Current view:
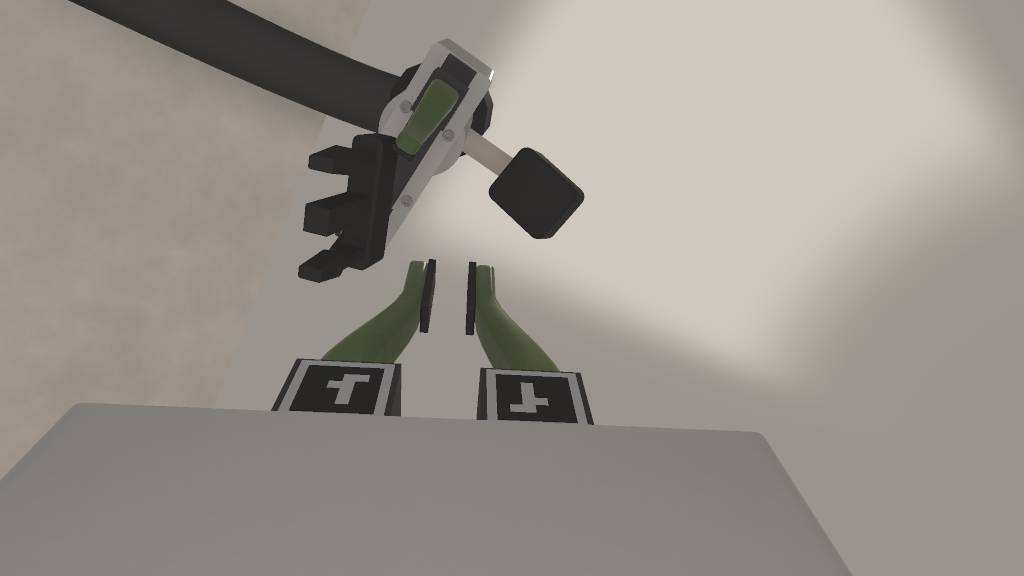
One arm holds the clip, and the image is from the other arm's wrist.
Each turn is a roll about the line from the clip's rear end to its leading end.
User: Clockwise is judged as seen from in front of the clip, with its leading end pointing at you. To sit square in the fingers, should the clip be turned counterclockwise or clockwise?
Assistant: Clockwise
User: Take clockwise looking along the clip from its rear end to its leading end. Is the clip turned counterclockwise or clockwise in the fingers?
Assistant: Clockwise
